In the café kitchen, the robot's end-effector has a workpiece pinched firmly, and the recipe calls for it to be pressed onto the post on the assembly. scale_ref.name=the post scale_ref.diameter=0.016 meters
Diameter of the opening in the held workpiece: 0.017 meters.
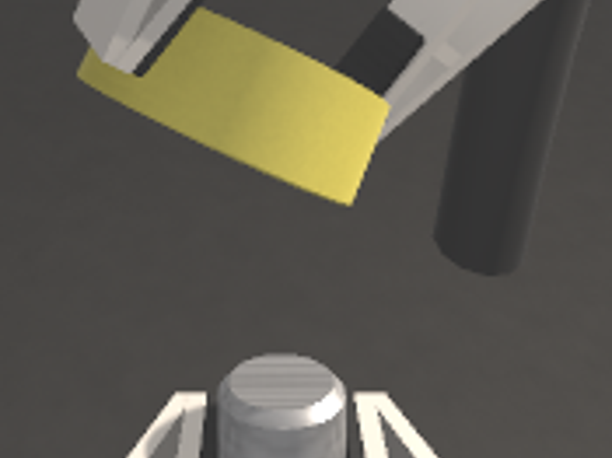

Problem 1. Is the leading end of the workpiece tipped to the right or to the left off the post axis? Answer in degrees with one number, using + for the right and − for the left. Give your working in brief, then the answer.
Leading end at (211, 139)
10 mm back along its center line: (244, 67)
If it were straight, that would be at (212, 61)
The difference has a component of 32.1 px to the right
At about 7.63 px/mm, that's 32.1 / 7.63 = 4.2 mm
Its rear end leans asin(4.2 / 10) = 25° that way, so its leading end points to the left
Final answer: -25
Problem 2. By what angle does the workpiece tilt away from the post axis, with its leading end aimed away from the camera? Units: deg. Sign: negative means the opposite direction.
-12
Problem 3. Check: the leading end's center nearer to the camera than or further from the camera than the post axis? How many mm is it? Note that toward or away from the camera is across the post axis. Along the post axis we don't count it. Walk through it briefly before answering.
Leading end at (211, 139), post at (281, 380)
Gap along the axis ≈ 29.7 mm
Pushed straight on, it lands at (211, 375)
Its miss has a component of 5.8 px further from the camera
Scale that way ≈ 4.17 px/mm
Offset = 5.8 / 4.17 = 1.4 mm
Final answer: 1.4 mm further
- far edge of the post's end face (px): (279, 354)
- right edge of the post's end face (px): (334, 379)
